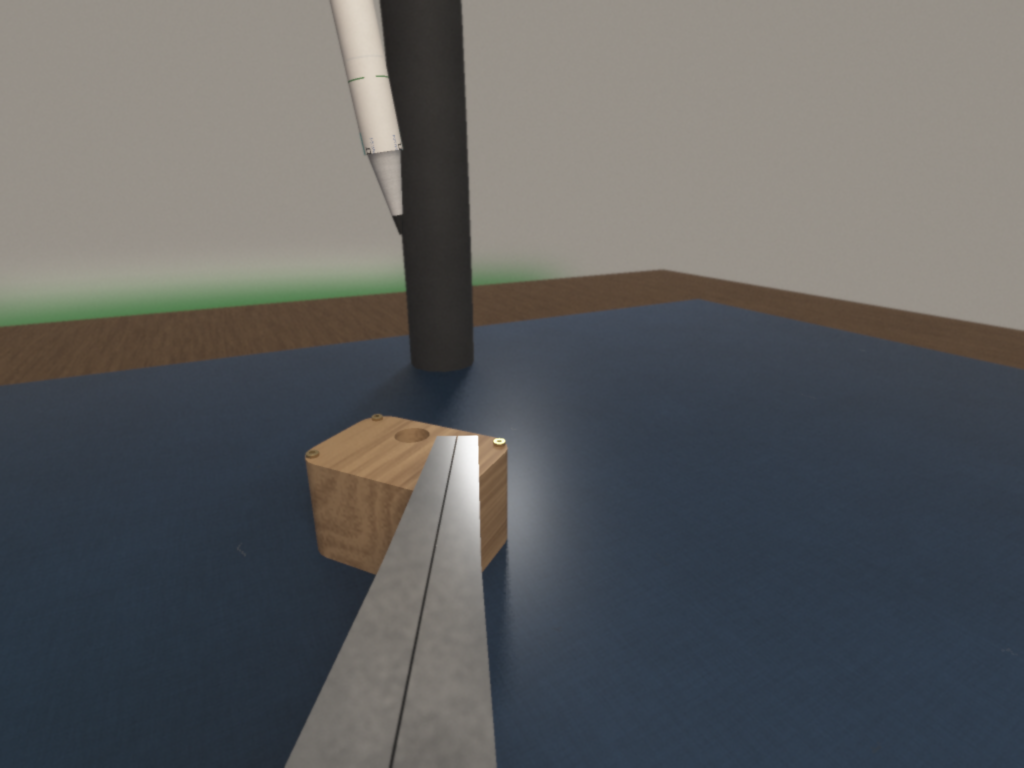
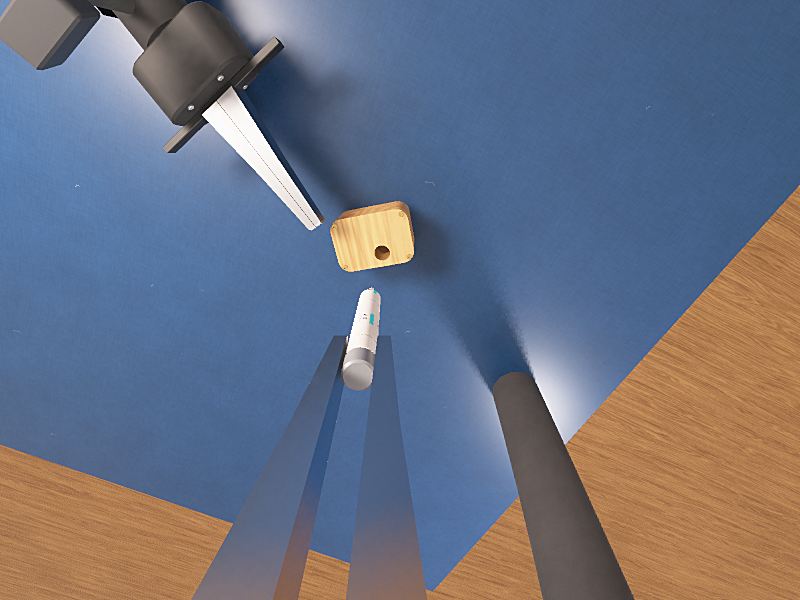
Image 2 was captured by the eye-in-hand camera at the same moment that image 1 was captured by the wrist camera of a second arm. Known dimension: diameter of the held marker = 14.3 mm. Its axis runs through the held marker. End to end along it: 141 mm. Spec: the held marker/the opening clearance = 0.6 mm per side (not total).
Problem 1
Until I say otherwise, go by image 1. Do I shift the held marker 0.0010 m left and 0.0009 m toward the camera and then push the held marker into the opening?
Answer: Not yet. Tilt the held marker's tail end 8.5° right, pivoting on its leading end. Then make that move, and slide it straight in.
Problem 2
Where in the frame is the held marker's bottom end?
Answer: (401, 234)
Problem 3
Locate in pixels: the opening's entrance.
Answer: (412, 435)
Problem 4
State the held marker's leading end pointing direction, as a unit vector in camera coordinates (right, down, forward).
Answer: [0.14, 0.91, 0.39]
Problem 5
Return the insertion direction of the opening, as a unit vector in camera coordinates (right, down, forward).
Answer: [0.00, 0.94, 0.34]
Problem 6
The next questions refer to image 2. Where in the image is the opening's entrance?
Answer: (382, 253)
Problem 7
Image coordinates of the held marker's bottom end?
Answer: (371, 287)
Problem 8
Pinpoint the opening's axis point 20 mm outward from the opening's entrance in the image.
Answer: (380, 259)
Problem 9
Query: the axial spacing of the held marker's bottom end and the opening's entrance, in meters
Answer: 0.0866
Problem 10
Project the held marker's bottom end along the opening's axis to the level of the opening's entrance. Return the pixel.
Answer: (382, 254)
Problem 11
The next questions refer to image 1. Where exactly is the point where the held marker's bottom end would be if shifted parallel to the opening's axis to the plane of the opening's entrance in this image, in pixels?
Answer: (414, 434)
